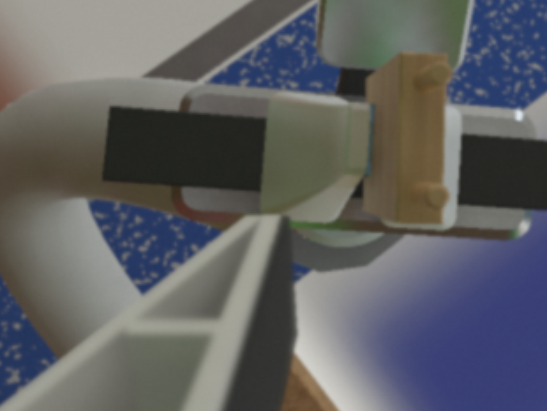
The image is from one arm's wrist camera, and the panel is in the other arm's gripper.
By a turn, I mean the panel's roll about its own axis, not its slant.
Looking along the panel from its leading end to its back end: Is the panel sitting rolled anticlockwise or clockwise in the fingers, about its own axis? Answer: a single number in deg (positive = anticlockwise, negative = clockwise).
2.8

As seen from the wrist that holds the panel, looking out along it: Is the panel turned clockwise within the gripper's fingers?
Yes
